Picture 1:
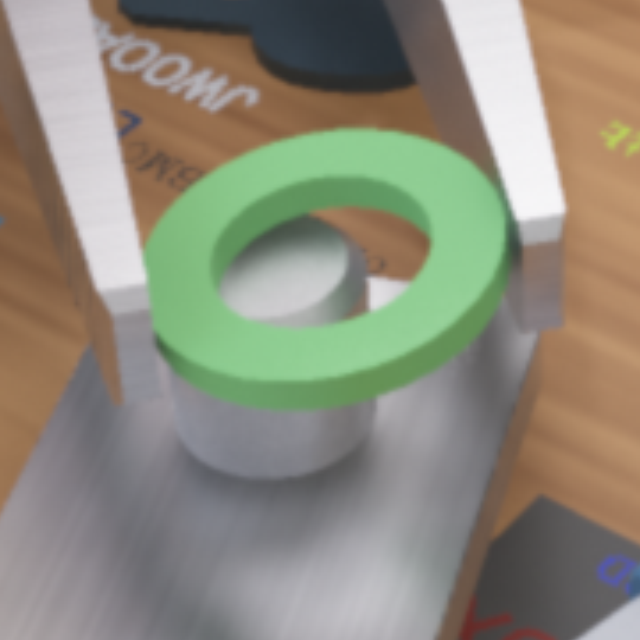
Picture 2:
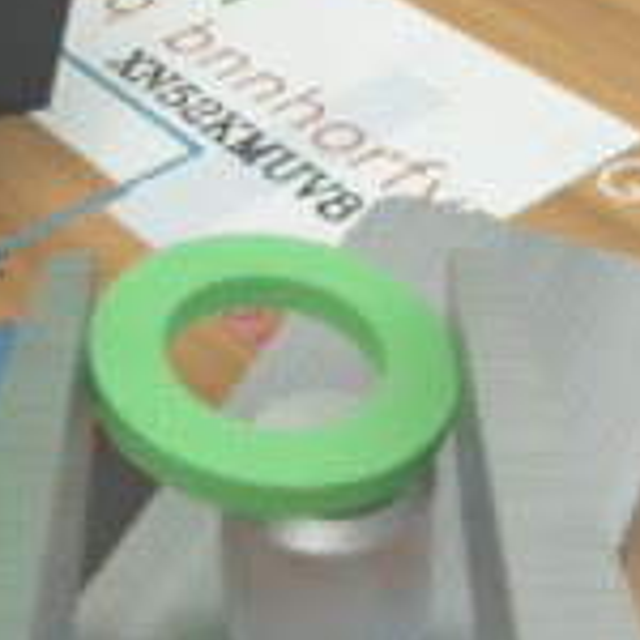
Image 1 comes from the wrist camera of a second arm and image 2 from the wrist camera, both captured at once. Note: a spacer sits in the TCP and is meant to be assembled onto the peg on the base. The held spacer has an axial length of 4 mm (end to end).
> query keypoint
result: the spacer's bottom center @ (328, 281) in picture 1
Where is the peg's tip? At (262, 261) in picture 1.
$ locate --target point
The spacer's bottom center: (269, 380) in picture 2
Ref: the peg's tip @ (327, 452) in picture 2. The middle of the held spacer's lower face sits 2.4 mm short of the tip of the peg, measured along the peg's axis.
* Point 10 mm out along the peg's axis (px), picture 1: (254, 184)
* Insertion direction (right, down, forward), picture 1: [0.02, 0.79, 0.61]
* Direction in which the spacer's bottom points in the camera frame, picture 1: [0.14, 0.77, 0.62]
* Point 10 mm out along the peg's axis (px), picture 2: (328, 372)
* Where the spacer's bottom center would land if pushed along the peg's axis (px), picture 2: (269, 399)
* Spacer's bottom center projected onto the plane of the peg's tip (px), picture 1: (330, 299)
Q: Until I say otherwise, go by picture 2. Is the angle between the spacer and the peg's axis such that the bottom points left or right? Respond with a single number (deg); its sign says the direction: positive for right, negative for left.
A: -7.1
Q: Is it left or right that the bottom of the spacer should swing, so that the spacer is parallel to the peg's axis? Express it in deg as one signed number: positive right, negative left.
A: +7.1
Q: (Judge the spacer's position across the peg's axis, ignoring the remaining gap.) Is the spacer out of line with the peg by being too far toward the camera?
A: No
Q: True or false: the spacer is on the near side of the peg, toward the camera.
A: False
